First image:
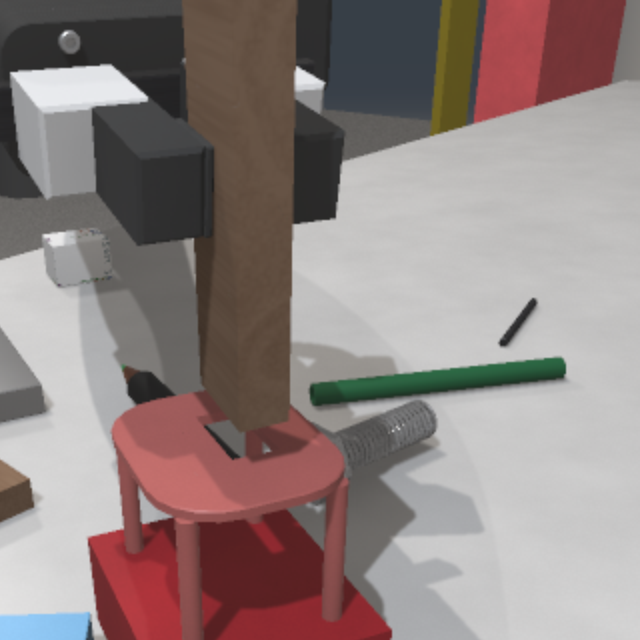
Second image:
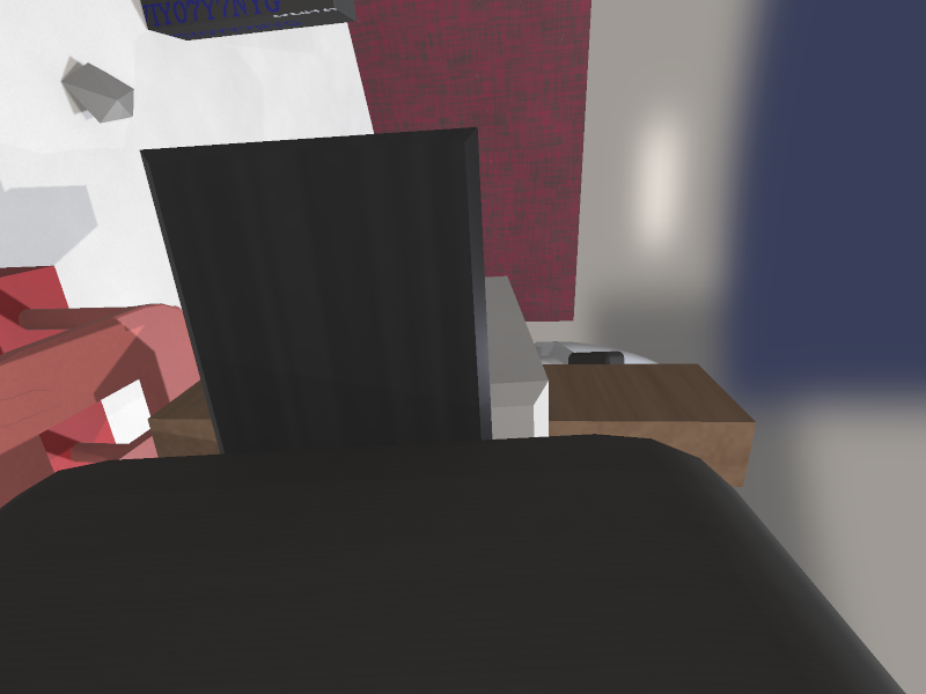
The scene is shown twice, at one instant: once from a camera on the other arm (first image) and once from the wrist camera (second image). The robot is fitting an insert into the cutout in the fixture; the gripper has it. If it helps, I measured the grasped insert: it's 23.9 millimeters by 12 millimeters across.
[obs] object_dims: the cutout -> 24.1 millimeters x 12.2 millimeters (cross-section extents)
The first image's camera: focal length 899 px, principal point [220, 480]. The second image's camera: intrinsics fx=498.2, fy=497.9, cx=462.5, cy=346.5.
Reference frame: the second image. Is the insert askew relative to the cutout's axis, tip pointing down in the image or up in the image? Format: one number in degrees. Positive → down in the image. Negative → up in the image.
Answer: 0.5
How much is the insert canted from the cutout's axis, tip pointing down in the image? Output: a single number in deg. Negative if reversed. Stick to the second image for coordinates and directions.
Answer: 0.5
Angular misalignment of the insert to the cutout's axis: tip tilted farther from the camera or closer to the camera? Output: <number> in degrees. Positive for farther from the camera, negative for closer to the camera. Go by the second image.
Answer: -5.0
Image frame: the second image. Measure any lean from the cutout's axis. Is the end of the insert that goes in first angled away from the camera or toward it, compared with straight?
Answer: toward
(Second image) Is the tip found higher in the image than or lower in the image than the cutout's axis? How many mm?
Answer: 2.7 mm higher
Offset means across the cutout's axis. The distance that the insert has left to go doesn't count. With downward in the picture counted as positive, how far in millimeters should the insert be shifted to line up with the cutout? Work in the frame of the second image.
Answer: +2.7 mm
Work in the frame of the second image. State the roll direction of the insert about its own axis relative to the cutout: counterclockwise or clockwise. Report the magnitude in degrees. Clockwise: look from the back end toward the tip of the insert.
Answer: 0.0°
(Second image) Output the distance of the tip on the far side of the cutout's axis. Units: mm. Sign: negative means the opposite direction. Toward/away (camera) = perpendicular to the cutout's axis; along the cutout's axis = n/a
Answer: 6.7
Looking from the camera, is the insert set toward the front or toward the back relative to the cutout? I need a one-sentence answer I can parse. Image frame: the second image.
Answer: It is set toward the back.
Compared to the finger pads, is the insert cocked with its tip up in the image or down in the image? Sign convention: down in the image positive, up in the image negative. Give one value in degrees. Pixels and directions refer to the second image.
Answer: -2.0
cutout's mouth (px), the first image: [236, 432]
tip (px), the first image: [243, 401]
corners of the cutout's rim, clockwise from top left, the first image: [195, 417], [240, 408], [279, 449], [231, 459]
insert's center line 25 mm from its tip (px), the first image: [241, 301]
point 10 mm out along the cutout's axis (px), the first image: [235, 395]
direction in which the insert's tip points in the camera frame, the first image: [0.03, 0.81, 0.59]
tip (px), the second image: [194, 416]
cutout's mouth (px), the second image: [111, 429]
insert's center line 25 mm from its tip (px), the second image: [320, 417]
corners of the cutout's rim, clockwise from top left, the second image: [38, 434], [149, 373], [165, 426], [64, 498]
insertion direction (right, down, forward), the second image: [-0.99, 0.01, 0.15]
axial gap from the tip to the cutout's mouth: 11.8 mm
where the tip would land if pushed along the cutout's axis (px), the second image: [141, 415]
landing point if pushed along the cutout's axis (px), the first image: [244, 446]
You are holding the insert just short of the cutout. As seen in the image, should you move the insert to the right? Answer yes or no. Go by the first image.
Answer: No
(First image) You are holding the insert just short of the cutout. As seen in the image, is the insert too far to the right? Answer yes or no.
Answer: Yes
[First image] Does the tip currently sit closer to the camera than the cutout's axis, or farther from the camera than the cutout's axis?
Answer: closer
